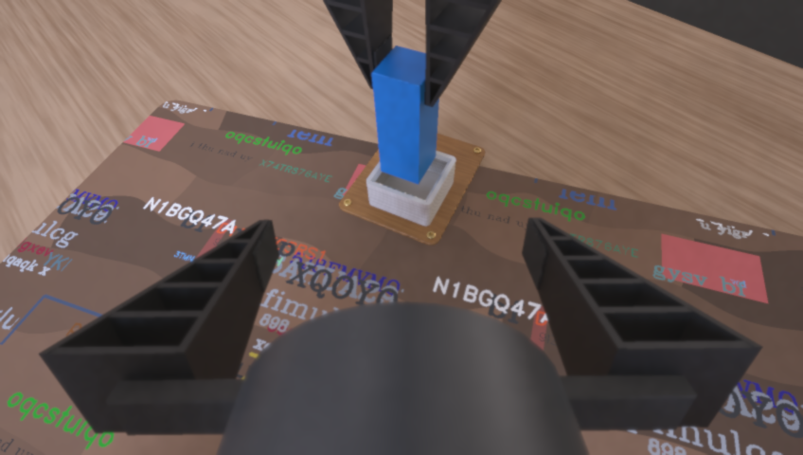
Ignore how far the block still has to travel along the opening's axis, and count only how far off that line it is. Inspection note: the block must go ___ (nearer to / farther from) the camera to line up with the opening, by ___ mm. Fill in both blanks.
Nearer to, 2.8 mm
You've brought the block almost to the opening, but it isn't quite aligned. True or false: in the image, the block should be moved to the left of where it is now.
False
